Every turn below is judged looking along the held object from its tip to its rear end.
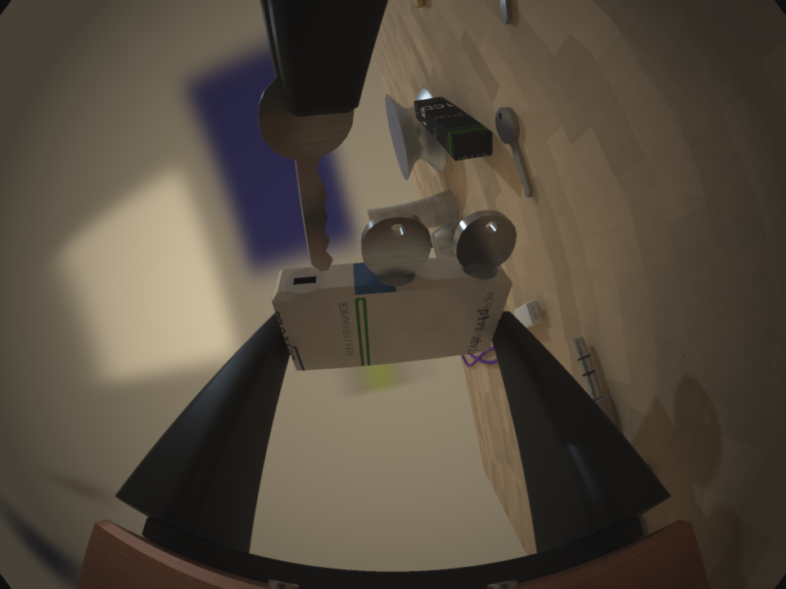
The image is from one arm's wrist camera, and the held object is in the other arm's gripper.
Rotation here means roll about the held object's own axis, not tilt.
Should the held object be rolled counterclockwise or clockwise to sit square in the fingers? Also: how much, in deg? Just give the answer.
0 degrees
